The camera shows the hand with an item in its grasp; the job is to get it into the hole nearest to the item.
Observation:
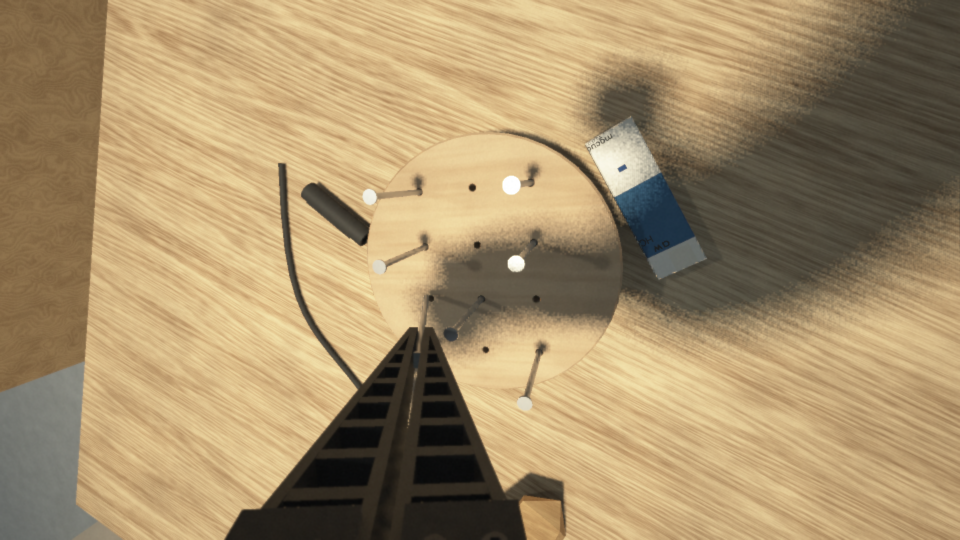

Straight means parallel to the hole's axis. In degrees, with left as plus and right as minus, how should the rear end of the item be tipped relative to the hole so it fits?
+20°
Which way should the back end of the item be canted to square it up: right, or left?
It should be canted left.
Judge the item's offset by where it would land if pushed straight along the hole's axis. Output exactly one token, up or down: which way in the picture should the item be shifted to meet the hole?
down
